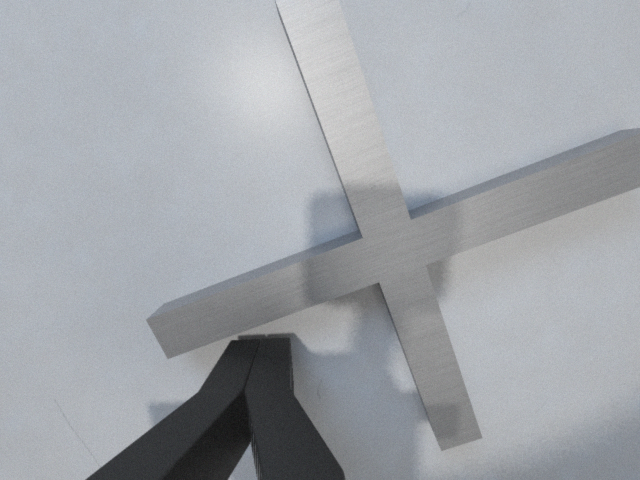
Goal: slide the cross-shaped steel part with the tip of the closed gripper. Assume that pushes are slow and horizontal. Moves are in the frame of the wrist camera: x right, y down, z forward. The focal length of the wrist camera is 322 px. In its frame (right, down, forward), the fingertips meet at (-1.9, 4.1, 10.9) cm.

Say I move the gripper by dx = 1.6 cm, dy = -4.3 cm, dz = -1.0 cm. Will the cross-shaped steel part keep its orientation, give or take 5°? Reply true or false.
false

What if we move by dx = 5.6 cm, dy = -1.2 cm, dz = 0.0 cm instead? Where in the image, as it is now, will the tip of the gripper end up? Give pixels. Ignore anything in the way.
(429, 327)

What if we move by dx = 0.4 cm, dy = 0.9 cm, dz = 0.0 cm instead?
(275, 390)

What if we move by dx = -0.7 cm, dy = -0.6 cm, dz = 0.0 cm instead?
(241, 343)

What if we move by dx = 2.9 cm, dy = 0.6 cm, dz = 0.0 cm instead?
(348, 379)
